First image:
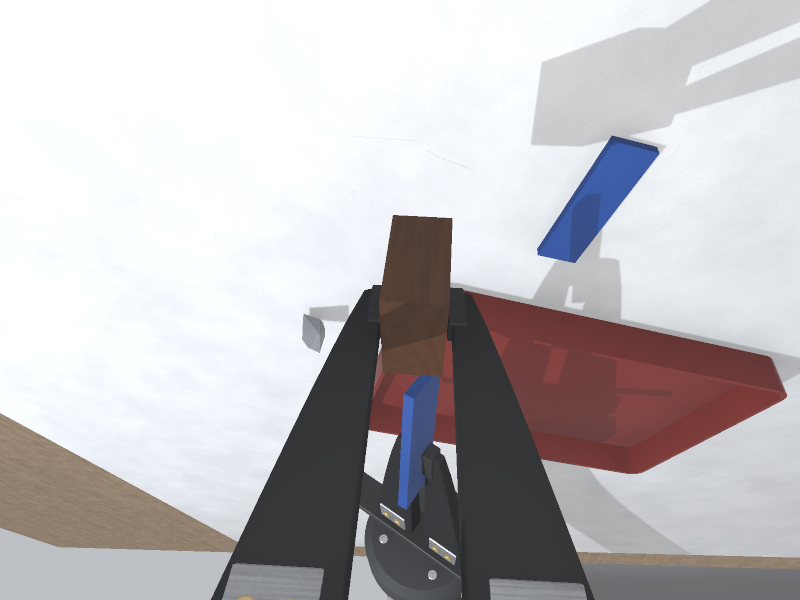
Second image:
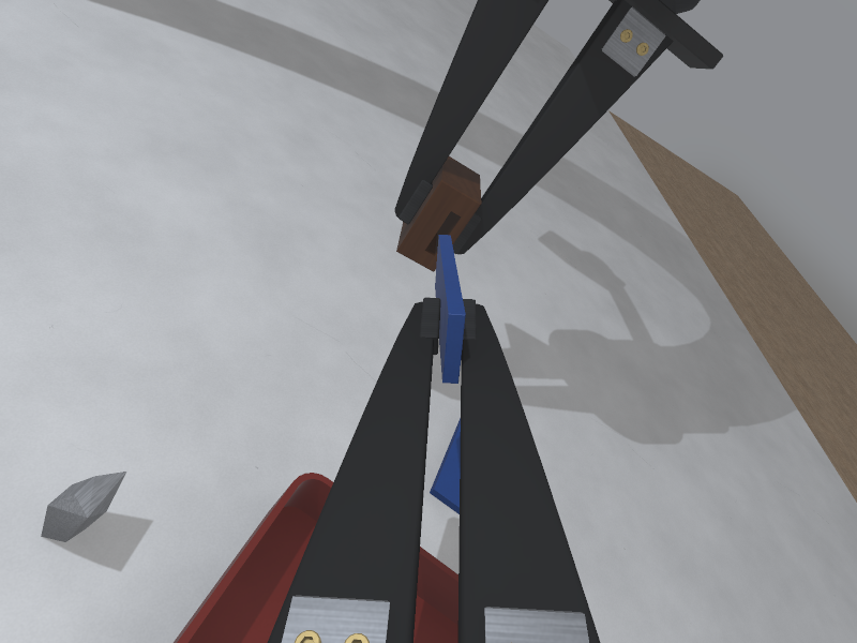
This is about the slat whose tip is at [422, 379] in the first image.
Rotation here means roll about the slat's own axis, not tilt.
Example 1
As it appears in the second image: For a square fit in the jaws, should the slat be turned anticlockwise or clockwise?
Anticlockwise
